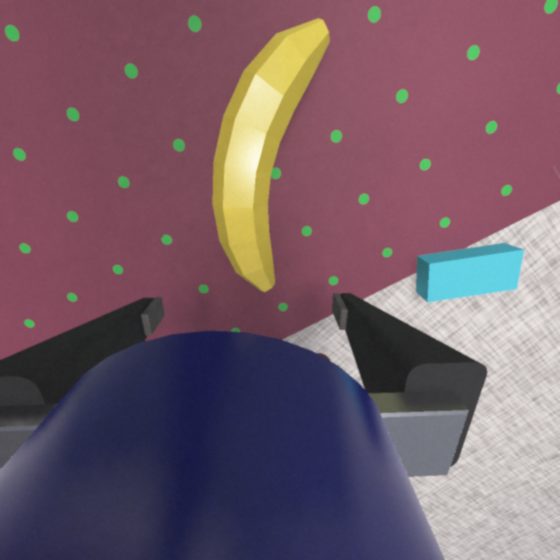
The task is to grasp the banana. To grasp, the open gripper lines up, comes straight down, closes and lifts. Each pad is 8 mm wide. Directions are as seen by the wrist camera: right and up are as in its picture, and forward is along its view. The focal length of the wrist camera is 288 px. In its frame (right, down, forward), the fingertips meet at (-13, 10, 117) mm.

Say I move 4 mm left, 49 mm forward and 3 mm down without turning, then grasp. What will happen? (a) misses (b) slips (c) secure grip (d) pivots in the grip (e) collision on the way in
a
